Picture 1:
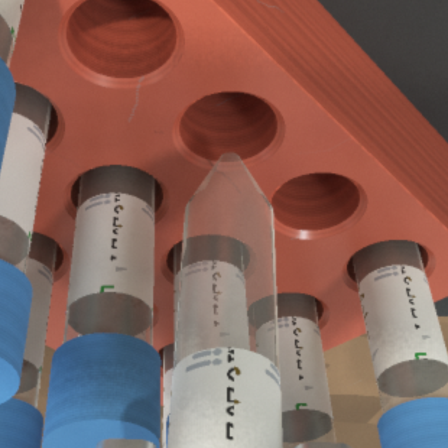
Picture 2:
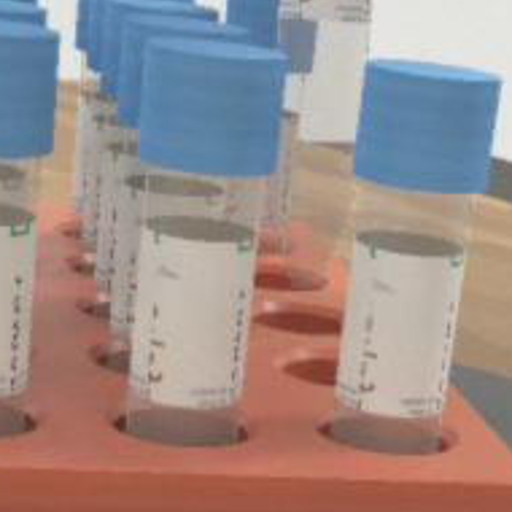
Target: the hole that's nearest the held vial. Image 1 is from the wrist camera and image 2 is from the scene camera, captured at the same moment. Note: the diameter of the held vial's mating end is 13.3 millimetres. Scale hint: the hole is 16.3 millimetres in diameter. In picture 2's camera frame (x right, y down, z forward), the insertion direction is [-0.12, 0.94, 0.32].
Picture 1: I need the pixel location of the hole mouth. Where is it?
[228, 133]
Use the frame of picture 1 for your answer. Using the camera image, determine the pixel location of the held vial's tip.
[230, 159]
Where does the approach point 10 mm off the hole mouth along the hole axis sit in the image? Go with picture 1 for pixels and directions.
[232, 178]
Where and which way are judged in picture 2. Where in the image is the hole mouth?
[304, 318]
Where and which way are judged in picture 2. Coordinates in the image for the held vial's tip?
[304, 287]
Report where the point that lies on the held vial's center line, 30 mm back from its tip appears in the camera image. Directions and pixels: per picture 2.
[320, 84]
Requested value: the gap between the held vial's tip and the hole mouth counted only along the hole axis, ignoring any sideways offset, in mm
5.0 mm
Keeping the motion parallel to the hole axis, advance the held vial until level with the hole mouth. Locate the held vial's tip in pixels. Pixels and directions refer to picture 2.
[300, 319]
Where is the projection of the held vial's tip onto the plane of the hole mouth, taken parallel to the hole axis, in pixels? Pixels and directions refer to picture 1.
[228, 137]
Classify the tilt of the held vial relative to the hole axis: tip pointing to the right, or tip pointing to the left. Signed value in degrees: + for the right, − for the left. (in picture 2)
+2
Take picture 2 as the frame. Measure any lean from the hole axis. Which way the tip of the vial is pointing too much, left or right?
It points too much to the right.
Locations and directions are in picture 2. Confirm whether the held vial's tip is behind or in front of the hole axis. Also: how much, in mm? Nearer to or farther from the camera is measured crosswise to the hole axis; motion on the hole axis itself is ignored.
In front, 0.9 mm
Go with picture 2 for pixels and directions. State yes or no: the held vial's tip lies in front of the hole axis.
Yes
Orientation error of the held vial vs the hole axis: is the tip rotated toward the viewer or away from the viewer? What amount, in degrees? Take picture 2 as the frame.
Toward, 4 degrees
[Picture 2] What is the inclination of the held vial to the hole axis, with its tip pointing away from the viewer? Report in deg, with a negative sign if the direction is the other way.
-4
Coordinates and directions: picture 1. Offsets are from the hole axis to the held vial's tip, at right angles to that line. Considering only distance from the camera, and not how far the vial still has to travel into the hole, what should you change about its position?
Move it closer to the camera
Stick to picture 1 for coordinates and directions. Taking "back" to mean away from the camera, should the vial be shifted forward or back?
forward
